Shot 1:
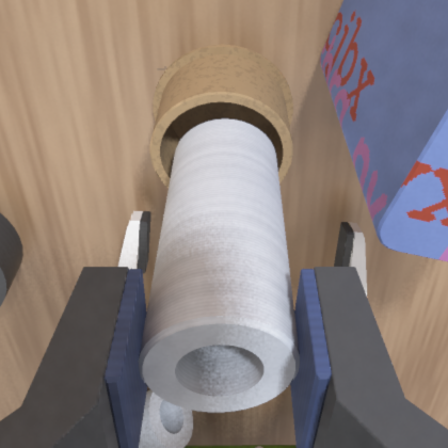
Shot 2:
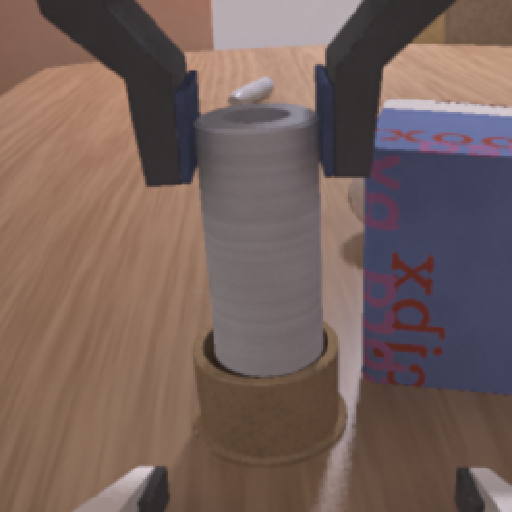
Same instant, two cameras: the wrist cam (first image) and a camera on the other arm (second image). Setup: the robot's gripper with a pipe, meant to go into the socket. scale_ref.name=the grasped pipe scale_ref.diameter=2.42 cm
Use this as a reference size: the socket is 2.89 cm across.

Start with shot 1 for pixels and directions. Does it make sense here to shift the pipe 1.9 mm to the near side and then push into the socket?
Yes. It's already straight, so go ahead.
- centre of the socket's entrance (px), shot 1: [222, 155]
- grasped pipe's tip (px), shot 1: [225, 162]
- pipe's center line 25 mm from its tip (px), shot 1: [223, 238]
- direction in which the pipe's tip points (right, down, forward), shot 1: [-0.05, -0.54, 0.84]
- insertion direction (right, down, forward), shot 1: [-0.05, -0.54, 0.84]
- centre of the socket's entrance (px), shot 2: [265, 342]
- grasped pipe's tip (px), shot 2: [269, 346]
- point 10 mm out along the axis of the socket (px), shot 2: [262, 303]
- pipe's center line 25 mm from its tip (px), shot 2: [262, 243]
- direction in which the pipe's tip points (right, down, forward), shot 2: [0.02, 0.86, 0.52]
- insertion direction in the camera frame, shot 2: [0.02, 0.86, 0.52]
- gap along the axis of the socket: 0.2 mm
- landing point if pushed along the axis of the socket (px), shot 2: [269, 346]
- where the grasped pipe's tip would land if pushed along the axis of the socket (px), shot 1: [225, 161]
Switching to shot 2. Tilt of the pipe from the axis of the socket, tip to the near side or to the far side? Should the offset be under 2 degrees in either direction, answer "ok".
ok
